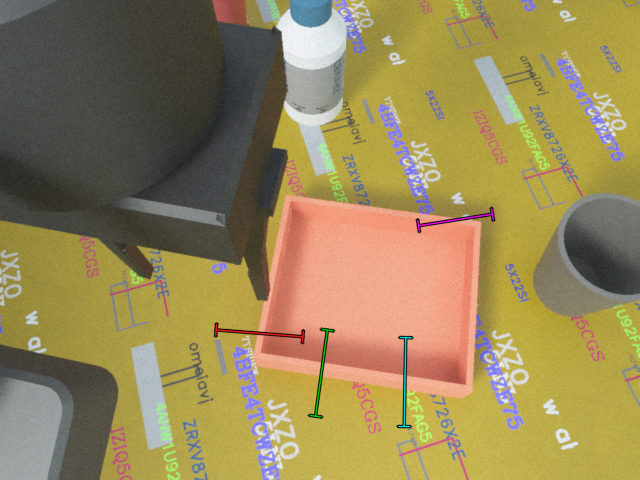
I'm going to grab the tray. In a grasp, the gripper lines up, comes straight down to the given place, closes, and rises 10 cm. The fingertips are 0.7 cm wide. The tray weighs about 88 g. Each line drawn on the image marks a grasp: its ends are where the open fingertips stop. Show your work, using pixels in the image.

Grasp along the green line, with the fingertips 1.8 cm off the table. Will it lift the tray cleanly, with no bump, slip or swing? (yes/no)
Open fingertips: [315, 416] and [327, 330]
Way in: clear.
The fingers overlap it by 1.1 cm from their tips.
Width at the pads: 0.3 cm
Once gripped, the pads press on it head-on.
Weight: about 88 g
Center of mass: [370, 295], 6.1 cm horizontally from the middle of where it's gripped
The pads can hold that.
Answer: yes
